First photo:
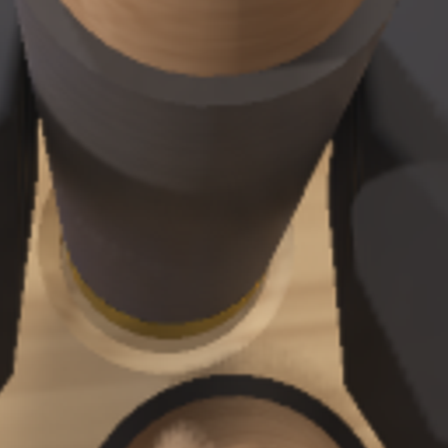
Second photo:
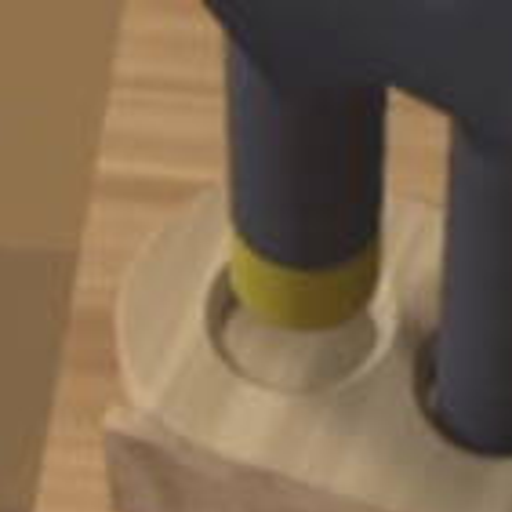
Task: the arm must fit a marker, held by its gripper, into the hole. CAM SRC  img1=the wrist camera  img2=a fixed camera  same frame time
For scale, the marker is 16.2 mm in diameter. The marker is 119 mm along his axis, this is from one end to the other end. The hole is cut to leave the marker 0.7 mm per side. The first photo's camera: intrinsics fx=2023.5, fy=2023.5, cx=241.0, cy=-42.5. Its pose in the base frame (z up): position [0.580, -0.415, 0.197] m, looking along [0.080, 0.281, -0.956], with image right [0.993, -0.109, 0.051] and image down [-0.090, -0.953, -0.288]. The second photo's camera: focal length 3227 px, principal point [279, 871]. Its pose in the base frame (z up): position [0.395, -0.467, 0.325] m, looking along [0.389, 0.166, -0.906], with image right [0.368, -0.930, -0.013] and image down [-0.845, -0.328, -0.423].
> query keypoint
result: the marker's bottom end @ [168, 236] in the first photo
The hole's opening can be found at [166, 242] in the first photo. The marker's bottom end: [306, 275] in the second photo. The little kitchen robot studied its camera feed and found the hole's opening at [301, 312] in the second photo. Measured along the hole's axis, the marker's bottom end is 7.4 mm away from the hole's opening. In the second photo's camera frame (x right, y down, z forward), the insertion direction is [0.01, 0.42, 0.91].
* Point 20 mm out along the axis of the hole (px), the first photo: [170, 200]
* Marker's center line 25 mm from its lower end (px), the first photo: [175, 180]
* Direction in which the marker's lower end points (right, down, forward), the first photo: [-0.05, 0.28, 0.96]
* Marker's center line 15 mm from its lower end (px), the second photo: [306, 189]
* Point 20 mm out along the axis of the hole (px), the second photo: [299, 201]
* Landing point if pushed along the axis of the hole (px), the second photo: [306, 314]
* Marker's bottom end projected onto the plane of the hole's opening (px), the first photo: [167, 250]
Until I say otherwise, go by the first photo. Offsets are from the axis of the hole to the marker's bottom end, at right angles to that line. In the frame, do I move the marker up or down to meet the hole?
up
